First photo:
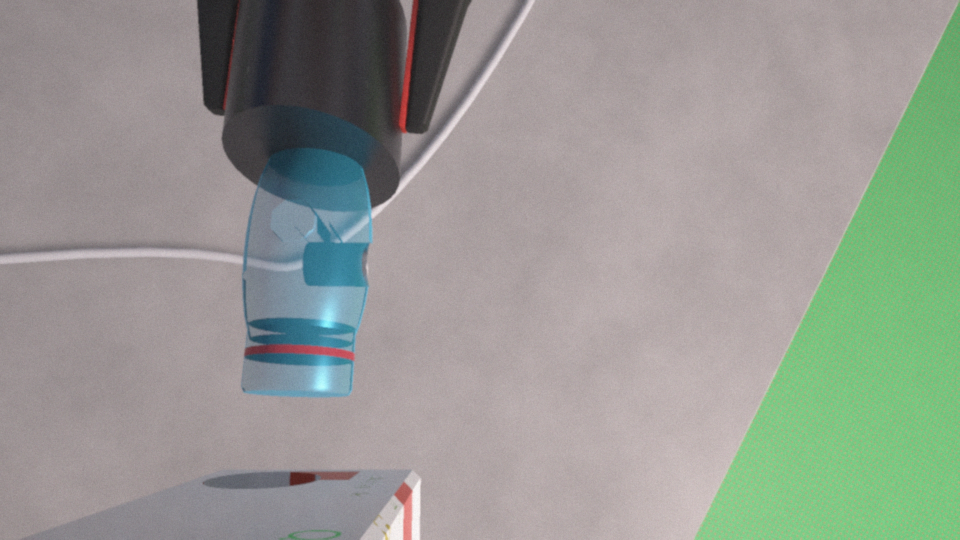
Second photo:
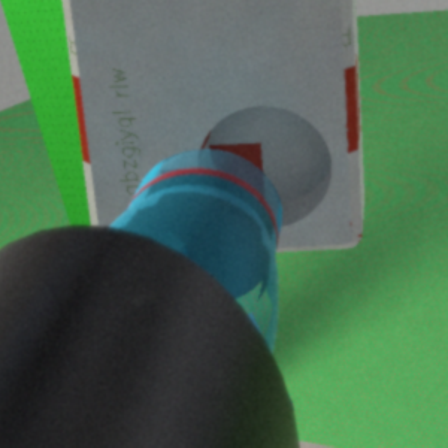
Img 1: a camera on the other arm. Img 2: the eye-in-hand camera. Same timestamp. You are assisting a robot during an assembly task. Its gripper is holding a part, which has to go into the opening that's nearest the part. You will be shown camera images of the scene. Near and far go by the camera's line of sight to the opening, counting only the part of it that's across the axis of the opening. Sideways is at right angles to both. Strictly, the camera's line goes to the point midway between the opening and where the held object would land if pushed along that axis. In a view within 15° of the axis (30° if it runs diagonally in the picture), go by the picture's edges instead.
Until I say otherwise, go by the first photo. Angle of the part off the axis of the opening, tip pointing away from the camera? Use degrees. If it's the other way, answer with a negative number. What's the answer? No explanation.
-5
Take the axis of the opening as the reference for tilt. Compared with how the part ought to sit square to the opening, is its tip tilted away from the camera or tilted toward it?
Toward it
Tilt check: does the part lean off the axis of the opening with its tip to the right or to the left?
left
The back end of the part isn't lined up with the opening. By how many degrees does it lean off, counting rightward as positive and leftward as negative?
+2°
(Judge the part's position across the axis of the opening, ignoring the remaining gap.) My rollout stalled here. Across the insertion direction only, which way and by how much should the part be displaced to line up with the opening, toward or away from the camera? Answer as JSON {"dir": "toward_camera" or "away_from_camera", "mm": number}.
{"dir": "away_from_camera", "mm": 2.2}
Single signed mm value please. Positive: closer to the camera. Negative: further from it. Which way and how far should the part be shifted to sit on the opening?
-2.2
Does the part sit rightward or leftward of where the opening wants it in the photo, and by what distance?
Rightward, 5.5 mm
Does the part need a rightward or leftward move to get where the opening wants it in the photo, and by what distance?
Leftward, 5.5 mm
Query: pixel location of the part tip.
[297, 394]
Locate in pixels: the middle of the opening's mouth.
[263, 479]
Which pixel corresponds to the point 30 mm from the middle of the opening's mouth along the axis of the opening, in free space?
[272, 325]
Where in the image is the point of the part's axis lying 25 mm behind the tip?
[307, 271]
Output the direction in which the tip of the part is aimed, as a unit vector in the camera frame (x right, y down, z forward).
[-0.01, 0.97, -0.26]
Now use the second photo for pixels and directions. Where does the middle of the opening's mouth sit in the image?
[265, 168]
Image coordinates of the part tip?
[210, 210]
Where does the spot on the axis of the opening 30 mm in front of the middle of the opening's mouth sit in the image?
[236, 256]
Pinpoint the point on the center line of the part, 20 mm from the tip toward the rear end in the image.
[180, 291]
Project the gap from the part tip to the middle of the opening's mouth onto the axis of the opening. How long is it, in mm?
16.3 mm
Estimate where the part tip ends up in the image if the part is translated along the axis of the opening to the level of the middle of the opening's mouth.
[228, 167]
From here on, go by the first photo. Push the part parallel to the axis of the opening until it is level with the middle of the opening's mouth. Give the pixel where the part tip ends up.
[292, 479]
